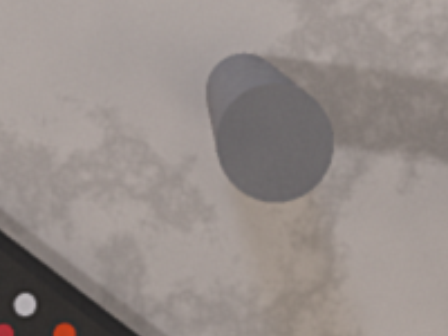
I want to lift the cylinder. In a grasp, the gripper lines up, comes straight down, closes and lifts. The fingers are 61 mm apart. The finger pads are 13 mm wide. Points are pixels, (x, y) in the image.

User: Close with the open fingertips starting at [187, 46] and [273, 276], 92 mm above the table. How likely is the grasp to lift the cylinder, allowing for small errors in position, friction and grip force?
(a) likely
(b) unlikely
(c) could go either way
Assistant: c
